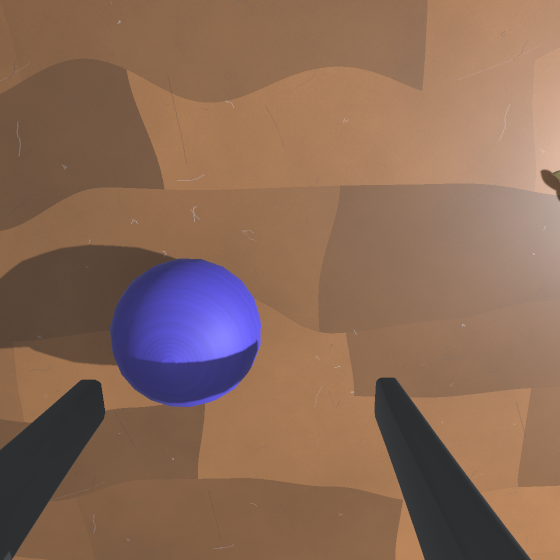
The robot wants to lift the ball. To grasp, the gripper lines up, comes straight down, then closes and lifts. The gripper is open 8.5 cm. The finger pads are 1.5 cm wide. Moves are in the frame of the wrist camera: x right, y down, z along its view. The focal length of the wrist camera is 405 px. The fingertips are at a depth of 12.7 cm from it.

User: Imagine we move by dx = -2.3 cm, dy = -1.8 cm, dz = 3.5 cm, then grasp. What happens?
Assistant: It's held firmly, and lifts cleanly.

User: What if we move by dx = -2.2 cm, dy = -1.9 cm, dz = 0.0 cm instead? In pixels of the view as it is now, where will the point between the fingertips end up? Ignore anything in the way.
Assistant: [167, 334]

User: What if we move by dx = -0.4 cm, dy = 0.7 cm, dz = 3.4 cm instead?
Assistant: [238, 390]

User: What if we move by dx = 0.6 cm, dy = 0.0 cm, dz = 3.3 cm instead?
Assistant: [262, 372]

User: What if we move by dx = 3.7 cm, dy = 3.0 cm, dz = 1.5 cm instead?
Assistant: [349, 469]
